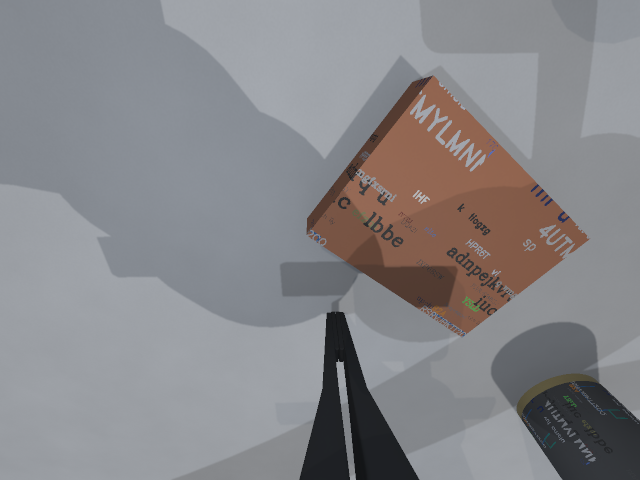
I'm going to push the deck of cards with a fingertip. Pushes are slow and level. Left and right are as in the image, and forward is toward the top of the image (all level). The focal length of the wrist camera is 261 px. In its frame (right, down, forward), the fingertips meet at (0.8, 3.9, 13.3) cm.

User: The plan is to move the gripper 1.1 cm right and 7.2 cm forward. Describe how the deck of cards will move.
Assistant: It slides, and turns clockwise by about 35° (seen from above).
